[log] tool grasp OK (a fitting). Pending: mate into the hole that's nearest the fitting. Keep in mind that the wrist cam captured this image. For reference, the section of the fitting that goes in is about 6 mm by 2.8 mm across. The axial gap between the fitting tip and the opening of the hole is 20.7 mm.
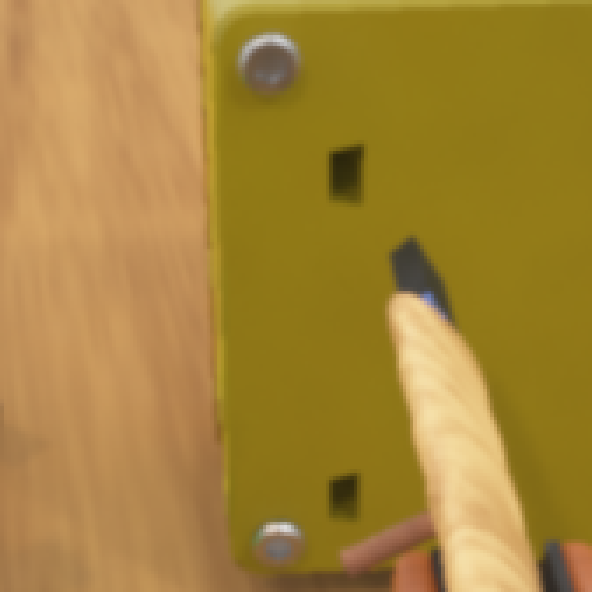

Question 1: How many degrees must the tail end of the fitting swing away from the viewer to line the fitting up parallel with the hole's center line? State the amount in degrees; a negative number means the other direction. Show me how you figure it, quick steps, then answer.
If it were straight, the fitting would be seen about 26° from end-on
It's seen about 34° from end-on
Its tail end leans 34 - 26 = 8° away from the viewer, so its leading end points toward the viewer
Answer: -8
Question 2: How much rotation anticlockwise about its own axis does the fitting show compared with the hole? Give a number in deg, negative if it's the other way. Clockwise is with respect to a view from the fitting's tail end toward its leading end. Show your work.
Across its leading end, its midline runs from [401, 271] to [428, 257]
Matched to the hole, that would run from [399, 265] to [430, 263]
So it's rolled about 30° anticlockwise
Answer: 30
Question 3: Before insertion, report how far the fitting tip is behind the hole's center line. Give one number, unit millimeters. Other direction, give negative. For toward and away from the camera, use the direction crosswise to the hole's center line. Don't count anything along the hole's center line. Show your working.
Leading end at [414, 264], hole at [346, 176]
Gap along the axis ≈ 20.7 mm
Pushed straight in, it lands at [385, 176]
Its miss has a component of 12.3 px away from the viewer
Scale that way ≈ 9.31 px/mm
Offset = 12.3 / 9.31 = 1.3 mm
Answer: 1.3
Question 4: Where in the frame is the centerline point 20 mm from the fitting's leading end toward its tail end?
[449, 401]
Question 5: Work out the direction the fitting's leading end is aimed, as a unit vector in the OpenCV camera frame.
[-0.07, -0.62, 0.78]
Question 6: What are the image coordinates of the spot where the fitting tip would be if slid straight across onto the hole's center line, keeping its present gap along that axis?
[370, 264]
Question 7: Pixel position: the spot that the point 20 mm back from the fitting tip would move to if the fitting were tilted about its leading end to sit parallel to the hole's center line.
[450, 372]
